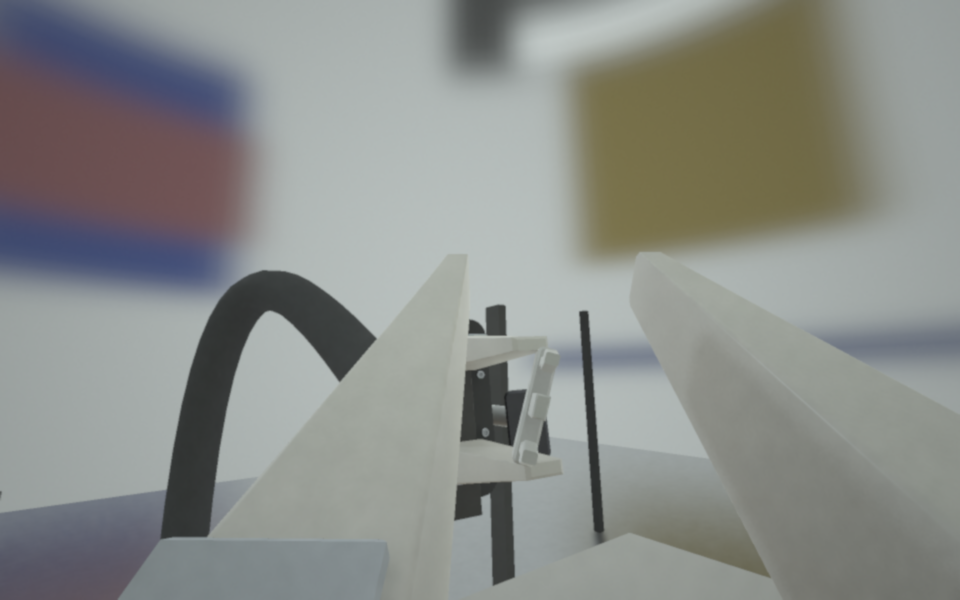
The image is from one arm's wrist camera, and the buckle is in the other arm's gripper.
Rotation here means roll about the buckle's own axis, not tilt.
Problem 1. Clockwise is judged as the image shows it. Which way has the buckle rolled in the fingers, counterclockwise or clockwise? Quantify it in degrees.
clockwise, 19.8°
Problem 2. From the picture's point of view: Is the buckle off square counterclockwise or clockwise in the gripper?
clockwise
